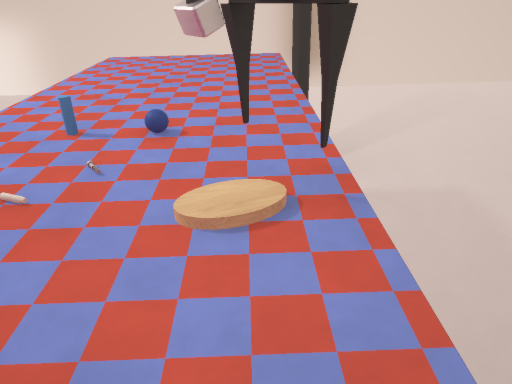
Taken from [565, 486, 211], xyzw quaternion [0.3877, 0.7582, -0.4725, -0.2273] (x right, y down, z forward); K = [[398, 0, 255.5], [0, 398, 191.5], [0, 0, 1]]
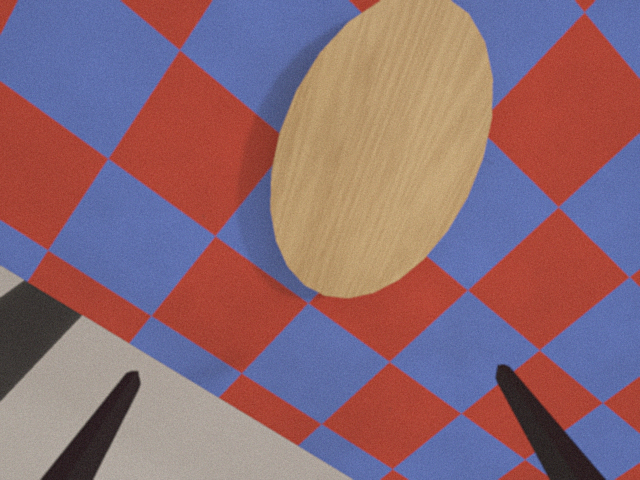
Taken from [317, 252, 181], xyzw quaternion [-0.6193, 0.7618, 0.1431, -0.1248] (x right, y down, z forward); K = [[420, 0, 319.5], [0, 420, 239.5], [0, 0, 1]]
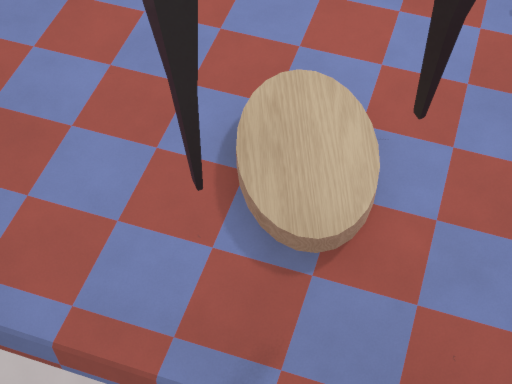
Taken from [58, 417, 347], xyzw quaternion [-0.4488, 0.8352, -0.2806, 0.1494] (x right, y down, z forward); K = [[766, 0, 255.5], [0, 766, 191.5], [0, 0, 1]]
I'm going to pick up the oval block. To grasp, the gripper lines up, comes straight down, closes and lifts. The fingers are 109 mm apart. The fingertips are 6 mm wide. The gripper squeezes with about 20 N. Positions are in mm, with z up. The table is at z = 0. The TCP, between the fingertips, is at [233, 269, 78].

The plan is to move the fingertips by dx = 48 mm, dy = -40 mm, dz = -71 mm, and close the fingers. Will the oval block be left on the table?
No.
